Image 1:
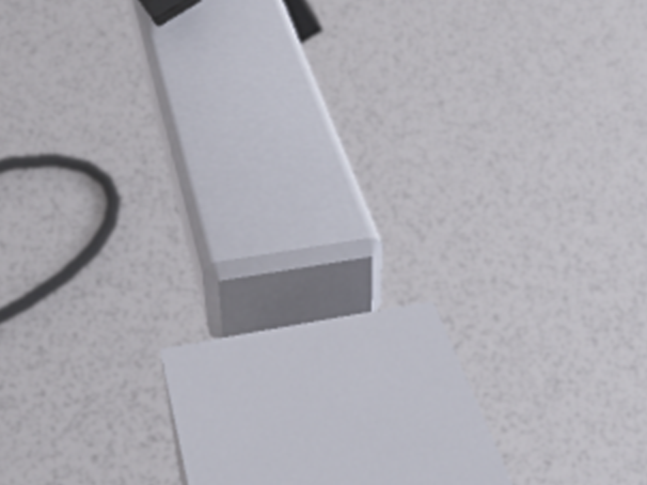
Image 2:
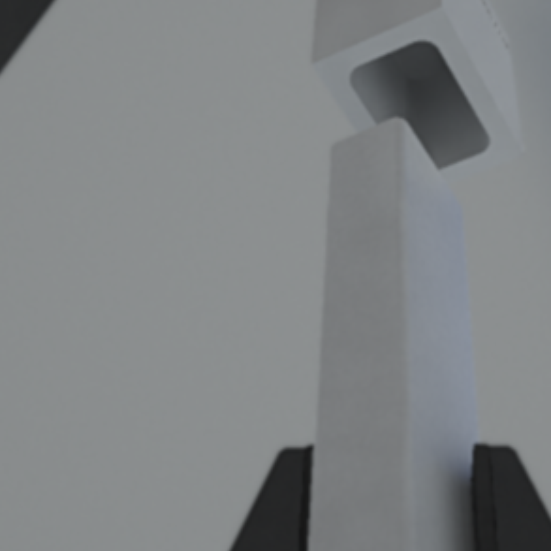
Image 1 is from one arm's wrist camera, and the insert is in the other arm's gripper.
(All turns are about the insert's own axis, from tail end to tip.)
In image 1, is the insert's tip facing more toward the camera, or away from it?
toward
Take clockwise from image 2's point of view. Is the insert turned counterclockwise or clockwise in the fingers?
counterclockwise
